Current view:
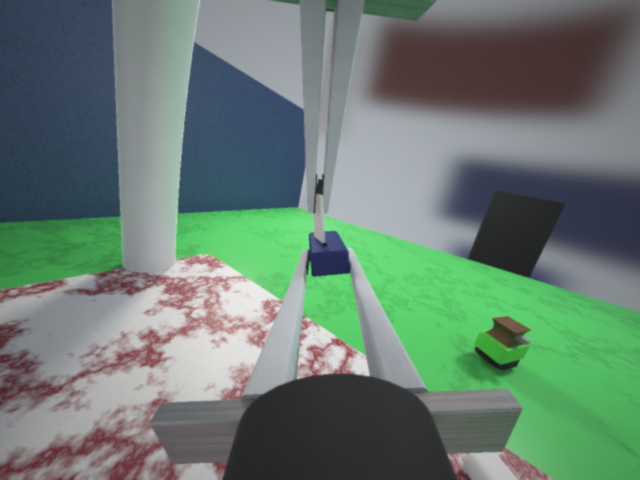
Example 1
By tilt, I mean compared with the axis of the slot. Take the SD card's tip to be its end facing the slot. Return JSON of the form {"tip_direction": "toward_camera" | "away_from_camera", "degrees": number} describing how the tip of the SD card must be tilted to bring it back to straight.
{"tip_direction": "away_from_camera", "degrees": 3}

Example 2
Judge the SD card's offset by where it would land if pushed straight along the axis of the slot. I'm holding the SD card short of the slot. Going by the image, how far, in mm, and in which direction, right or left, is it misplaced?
3.2 mm, left

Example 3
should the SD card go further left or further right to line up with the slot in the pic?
further right
